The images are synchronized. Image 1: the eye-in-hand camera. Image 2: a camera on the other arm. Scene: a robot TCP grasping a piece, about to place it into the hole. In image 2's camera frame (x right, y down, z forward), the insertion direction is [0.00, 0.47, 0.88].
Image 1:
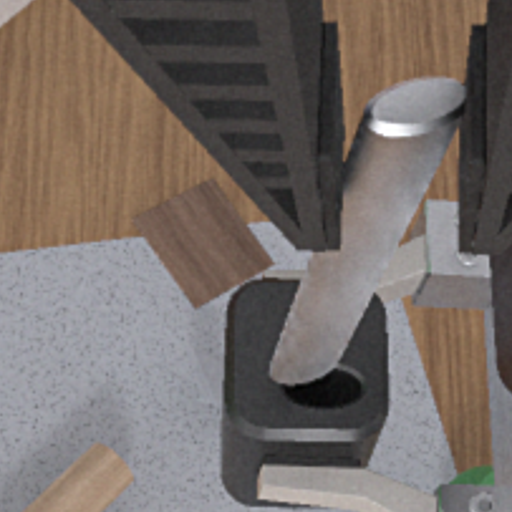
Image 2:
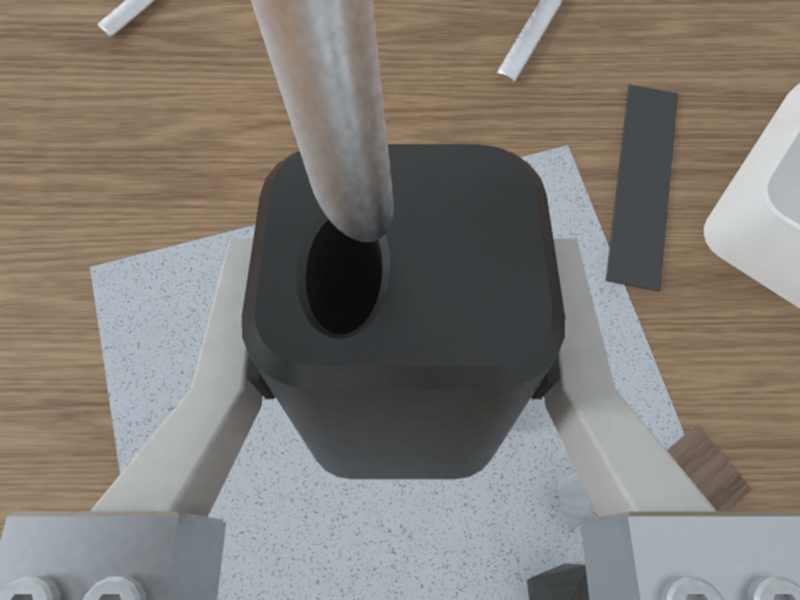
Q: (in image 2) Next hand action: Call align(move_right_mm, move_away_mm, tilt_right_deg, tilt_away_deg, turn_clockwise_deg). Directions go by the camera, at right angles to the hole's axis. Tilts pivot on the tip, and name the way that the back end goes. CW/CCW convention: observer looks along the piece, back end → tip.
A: align(-1.9, -3.9, 3, 3, 22)
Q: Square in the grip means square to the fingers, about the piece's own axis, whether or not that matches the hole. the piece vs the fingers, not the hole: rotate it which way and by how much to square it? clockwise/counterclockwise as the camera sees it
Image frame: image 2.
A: clockwise, 25°
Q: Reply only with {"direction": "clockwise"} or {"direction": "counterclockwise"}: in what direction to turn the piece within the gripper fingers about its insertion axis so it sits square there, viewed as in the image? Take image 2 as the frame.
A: {"direction": "clockwise"}
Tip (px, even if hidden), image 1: (304, 364)
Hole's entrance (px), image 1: (323, 385)
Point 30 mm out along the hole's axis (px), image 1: (339, 322)
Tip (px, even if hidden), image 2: (350, 187)
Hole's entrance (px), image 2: (343, 265)
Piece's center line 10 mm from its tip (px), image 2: (334, 112)
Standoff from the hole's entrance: 7 mm
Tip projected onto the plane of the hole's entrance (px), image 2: (356, 232)
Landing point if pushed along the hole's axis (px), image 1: (301, 379)
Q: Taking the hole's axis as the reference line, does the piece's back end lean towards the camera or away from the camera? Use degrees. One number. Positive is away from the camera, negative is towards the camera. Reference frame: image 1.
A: -2
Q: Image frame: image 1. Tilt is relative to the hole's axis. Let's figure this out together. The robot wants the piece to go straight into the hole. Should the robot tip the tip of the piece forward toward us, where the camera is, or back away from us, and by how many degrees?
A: Forward toward us, 2 degrees.
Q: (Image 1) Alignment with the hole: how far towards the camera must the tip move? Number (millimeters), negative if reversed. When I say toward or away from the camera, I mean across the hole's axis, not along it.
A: 0
